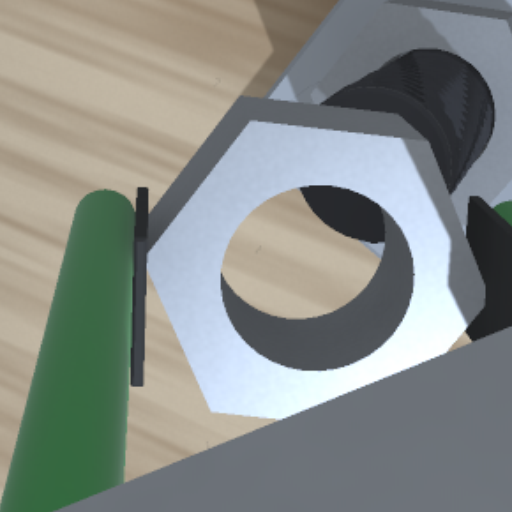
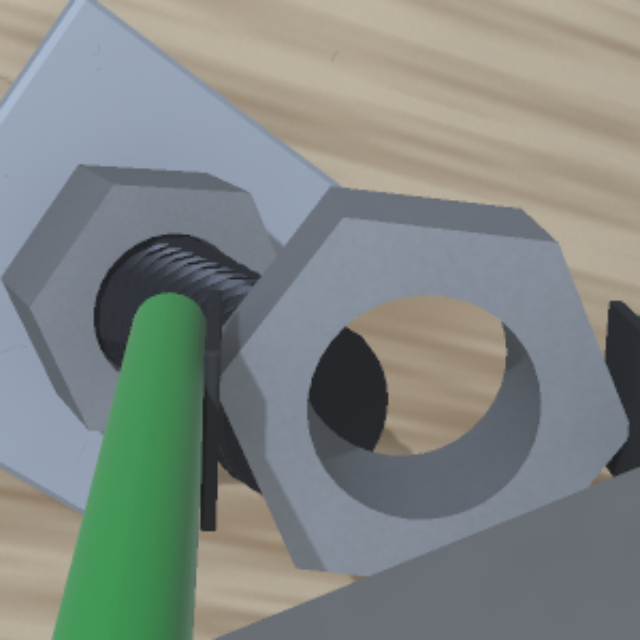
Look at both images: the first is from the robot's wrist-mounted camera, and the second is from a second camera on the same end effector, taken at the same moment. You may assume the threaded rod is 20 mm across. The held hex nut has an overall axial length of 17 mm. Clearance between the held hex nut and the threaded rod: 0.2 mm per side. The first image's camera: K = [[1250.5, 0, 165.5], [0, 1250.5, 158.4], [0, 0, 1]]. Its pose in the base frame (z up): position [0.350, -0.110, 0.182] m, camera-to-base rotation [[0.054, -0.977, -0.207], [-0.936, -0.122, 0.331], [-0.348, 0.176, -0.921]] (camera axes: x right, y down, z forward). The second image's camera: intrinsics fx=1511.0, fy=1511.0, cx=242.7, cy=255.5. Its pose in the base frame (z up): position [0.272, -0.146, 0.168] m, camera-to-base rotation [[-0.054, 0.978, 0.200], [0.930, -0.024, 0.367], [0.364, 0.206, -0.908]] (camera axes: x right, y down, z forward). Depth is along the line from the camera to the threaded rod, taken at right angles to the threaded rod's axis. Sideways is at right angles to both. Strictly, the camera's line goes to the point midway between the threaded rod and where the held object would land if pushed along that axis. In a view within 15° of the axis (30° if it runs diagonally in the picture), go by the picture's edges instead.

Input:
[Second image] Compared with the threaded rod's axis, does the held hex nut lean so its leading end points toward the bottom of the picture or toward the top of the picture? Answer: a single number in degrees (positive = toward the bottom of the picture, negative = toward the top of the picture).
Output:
-11
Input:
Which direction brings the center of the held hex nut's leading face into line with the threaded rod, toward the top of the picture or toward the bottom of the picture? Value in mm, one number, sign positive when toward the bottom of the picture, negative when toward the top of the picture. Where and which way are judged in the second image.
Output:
10.1
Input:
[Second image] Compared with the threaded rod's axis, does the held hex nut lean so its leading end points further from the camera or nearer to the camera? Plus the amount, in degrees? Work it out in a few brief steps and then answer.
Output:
Leading end at (402, 356)
10 mm back along its center line: (414, 386)
If it were straight, that would be at (452, 385)
The difference has a component of 27.3 px nearer to the camera
At about 9.19 px/mm, that's 27.3 / 9.19 = 3.0 mm
Its tail end leans asin(3.0 / 10) = 17° that way, so its leading end points further from the camera
So: 17° further
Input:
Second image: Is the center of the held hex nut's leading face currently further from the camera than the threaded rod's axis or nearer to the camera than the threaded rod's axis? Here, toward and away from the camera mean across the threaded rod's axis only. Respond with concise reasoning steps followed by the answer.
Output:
The second image: leading end at (402, 356), threaded rod at (306, 413)
The first image: leading end at (299, 236), threaded rod at (370, 166)
Let g be the gap along the axis, d the offset away from the second image's camera, and s the offset downward in the second image
s ≈ -10.1 mm
In the second image it looks 4.2 mm out along the axis: 0.5 g + 0.86 d + 0.06 s = 4.2
In the first image it looks 0.4 mm across the axis (down is positive): -0.99 d - 0.14 s = 0.4
Solving: g = 7.9 mm, d = 1.0 mm
So: Further
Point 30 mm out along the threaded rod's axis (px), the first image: (311, 220)
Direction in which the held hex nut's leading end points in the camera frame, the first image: [-0.01, -0.20, 0.98]
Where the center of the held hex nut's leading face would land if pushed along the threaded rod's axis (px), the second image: (367, 336)
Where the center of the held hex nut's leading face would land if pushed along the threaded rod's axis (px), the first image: (315, 221)
